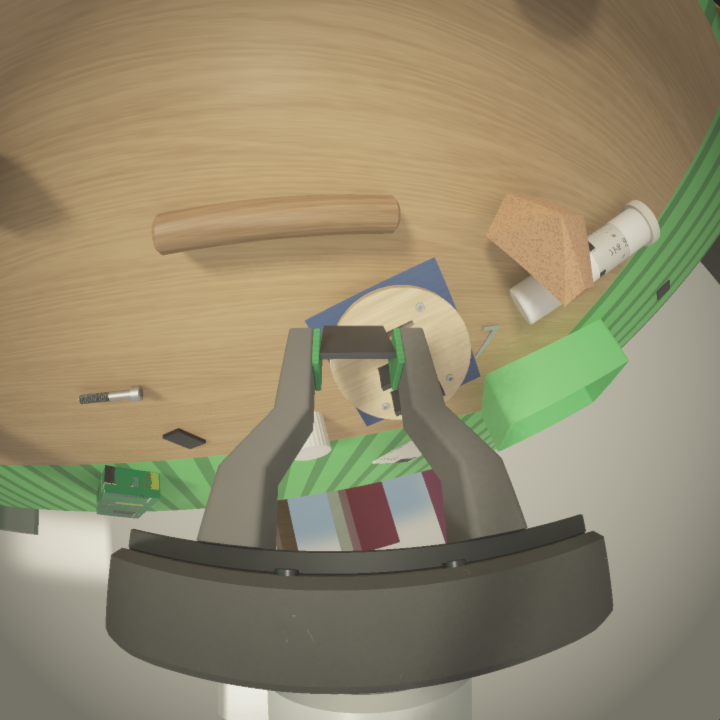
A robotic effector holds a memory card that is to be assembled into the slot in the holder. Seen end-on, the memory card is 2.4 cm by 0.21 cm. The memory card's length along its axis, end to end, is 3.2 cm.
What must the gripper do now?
Tilt the memory card's tail end 3° left, pivoting on its leading end. Roll it 28° counterclockwise, as seen from its tail end. Move the memory card 15 mm right and 11 mm to the far side. Then push it straight in.
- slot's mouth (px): (389, 334)
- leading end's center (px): (353, 327)
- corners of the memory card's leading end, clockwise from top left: (323, 325), (383, 325), (382, 330), (323, 330)
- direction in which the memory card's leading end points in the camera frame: [-0.02, -0.38, 0.93]
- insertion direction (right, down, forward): [0.03, -0.40, 0.91]
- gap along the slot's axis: 15 mm
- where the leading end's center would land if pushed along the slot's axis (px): (353, 317)
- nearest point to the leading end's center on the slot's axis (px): (393, 346)
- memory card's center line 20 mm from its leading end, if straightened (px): (353, 345)
